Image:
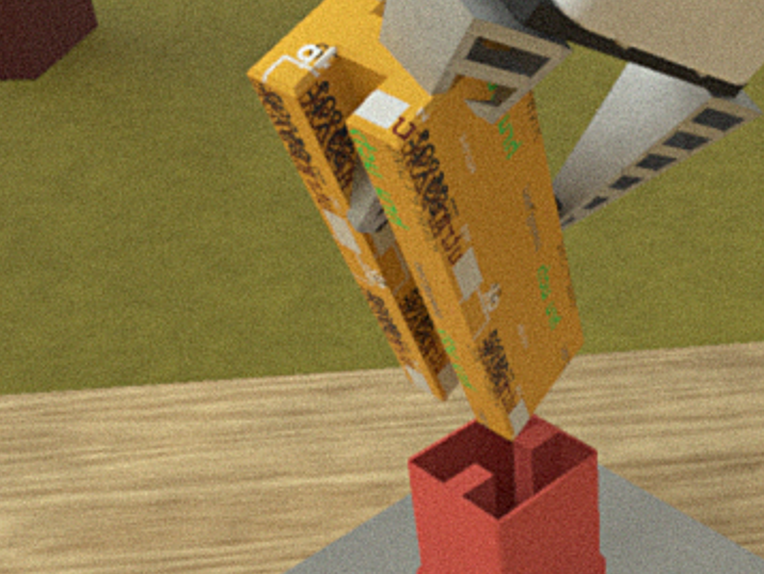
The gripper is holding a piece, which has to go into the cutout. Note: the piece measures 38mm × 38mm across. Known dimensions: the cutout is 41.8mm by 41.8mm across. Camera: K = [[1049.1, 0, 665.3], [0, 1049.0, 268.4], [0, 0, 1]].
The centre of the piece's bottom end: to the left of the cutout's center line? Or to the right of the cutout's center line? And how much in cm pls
Right, 0.1 cm
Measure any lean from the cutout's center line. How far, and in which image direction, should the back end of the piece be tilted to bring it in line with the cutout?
7° to the right
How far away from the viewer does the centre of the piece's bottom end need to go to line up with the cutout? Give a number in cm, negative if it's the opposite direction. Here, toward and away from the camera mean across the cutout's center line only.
-0.2
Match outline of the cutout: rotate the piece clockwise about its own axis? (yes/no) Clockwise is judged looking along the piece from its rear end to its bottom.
Yes
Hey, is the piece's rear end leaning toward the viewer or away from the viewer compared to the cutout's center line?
Toward
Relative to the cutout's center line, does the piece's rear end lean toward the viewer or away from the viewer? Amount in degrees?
Toward, 28°
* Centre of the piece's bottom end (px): [498, 364]
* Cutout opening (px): [503, 456]
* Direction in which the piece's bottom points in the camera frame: [0.03, 0.54, 0.84]
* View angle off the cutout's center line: 51°
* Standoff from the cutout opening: 3.4 cm
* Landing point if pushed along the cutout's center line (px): [505, 453]
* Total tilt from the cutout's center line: 29°
